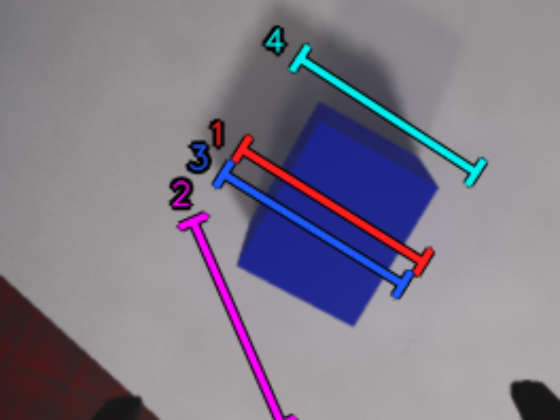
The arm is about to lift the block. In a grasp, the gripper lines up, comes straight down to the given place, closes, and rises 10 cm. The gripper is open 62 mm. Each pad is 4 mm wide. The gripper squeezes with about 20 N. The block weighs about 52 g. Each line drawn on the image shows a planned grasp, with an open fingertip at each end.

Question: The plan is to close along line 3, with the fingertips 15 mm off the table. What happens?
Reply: It's held firmly, and lifts cleanly.
